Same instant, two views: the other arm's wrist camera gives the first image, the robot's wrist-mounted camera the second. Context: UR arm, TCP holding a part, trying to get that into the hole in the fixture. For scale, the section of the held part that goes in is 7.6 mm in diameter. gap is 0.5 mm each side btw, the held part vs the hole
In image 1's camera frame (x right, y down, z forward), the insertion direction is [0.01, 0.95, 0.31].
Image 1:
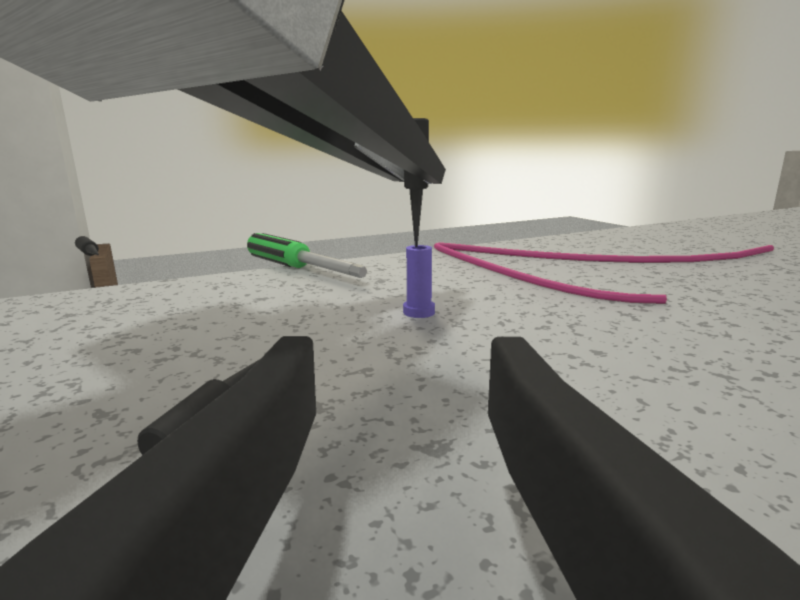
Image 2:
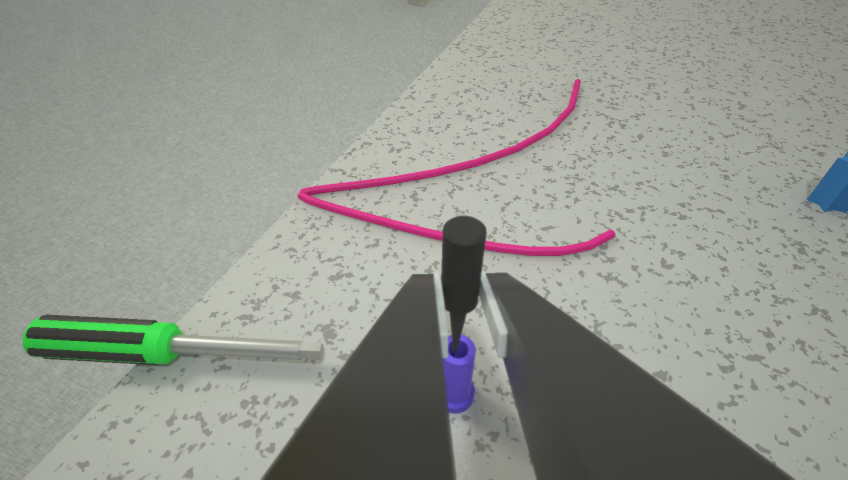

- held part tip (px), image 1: (416, 247)
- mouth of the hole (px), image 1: (419, 247)
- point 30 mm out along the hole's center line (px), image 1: (419, 192)
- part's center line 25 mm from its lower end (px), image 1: (416, 201)
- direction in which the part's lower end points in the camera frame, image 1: [0.01, 0.95, 0.31]
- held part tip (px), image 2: (455, 351)
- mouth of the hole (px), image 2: (458, 349)
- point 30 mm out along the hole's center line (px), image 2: (462, 302)
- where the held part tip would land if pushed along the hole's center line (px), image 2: (455, 351)
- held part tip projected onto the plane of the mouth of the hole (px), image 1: (416, 247)

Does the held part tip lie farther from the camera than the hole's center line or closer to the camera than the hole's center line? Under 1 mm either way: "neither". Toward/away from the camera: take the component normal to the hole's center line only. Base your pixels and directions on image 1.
neither
